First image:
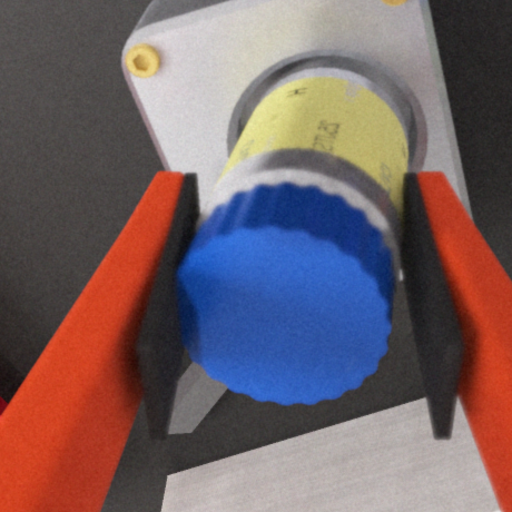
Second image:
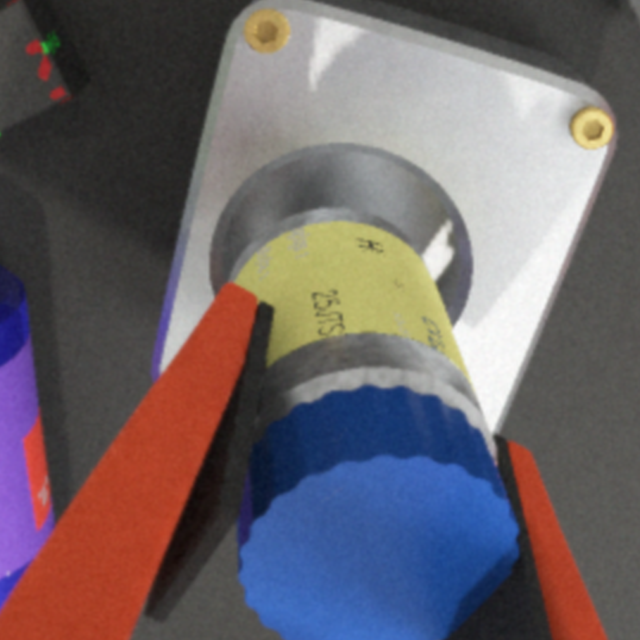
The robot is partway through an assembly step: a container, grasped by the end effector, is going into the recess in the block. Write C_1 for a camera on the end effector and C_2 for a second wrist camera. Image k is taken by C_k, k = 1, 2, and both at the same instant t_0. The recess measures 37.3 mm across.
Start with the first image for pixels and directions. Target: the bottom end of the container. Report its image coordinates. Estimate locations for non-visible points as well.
[328, 140]

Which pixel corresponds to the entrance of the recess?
[327, 146]

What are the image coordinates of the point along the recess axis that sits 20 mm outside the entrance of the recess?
[330, 195]

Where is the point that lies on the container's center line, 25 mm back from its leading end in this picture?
[311, 202]

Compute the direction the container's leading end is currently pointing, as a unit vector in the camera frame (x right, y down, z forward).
[0.15, -0.51, 0.85]

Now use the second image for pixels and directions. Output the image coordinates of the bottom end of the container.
[328, 296]

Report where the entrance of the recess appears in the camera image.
[340, 271]

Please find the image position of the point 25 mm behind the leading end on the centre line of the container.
[346, 389]

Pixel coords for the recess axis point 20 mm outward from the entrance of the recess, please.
[338, 327]

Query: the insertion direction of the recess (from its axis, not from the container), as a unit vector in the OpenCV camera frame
[0.00, -0.53, 0.85]

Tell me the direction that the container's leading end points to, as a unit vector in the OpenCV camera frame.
[-0.12, -0.60, 0.79]

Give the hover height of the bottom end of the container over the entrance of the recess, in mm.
4 mm

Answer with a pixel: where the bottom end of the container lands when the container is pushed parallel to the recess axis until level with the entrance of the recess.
[329, 286]

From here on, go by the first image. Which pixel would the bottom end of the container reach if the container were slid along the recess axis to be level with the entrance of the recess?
[328, 132]

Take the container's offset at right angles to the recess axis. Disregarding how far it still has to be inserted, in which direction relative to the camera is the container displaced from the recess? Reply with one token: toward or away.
toward

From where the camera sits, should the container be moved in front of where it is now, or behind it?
behind

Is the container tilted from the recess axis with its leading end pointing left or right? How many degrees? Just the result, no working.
Right, 8 degrees

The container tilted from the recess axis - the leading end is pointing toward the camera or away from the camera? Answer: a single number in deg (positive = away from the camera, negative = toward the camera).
1

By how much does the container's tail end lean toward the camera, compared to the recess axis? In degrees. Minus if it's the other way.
1

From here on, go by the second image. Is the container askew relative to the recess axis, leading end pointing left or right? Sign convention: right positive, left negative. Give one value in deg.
-7

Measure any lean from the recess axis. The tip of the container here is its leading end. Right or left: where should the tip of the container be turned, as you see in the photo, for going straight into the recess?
right

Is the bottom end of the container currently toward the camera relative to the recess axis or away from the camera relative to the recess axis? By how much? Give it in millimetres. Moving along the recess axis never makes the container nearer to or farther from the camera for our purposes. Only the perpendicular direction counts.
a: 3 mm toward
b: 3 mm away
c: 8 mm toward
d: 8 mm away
b
